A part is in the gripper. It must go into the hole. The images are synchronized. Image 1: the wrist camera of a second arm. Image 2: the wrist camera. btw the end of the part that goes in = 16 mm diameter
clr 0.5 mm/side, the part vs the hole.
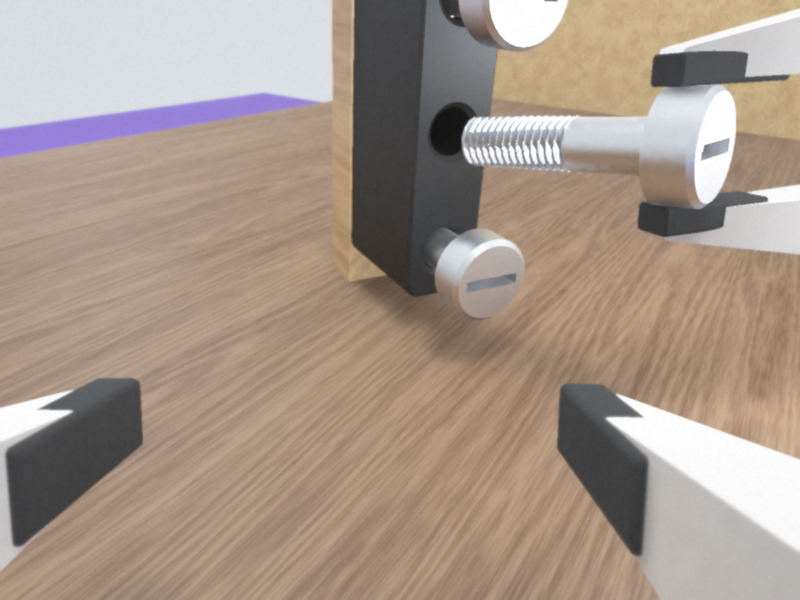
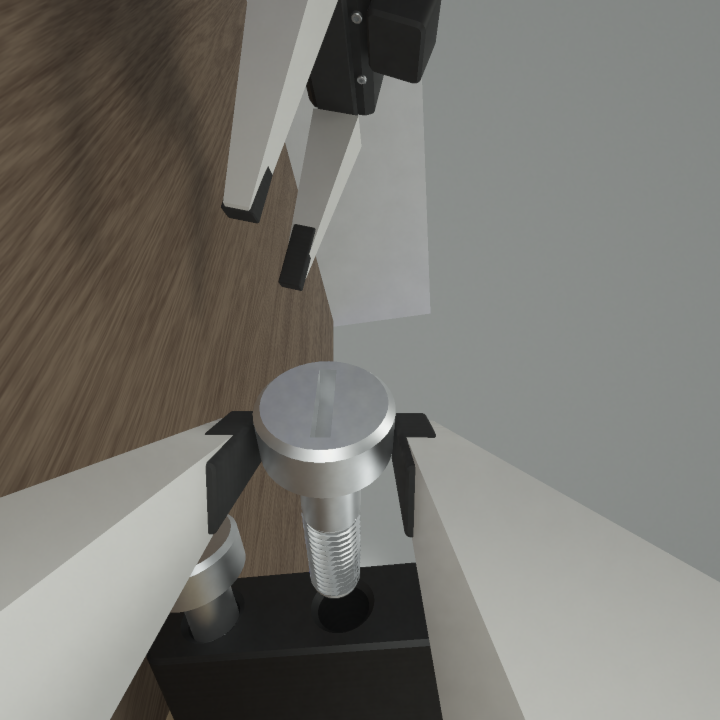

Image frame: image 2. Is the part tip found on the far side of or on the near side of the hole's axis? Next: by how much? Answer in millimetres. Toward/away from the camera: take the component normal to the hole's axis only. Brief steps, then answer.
Image 2: tip at (335, 574), hole at (342, 603)
Image 1: tip at (475, 141), hole at (453, 133)
Let g be the gap along the axis, d the offset away from image 2's camera, and s the offset to the right in image 2
s ≈ -0.3 mm
In image 2 it looks 8.5 mm out along the axis: 0.67 g + 0.74 d = 8.5
In image 1 it looks 7.7 mm out along the axis: 0.58 g - 0.67 d - 0.46 s = 7.7
Solving: g = 12.9 mm, d = -0.2 mm
So: Near side, 0.2 mm

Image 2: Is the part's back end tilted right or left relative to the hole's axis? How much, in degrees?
Right, 4°

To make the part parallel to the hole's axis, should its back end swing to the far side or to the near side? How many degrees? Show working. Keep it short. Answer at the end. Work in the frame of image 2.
If it were straight, the part would be seen about 46° from end-on
It's seen about 26° from end-on
Its back end leans 46 - 26 = 20° to the near side, so its tip points to the far side
So: Far side, 20°
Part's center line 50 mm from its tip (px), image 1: (619, 145)
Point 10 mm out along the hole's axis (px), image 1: (469, 139)
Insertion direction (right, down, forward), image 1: [-0.46, -0.43, 0.77]
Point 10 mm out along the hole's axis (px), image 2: (337, 580)
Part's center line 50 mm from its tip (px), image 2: (329, 475)
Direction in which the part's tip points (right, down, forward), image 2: [0.00, 0.79, 0.61]
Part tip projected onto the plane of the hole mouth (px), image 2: (341, 604)
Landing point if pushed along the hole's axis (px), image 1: (454, 133)
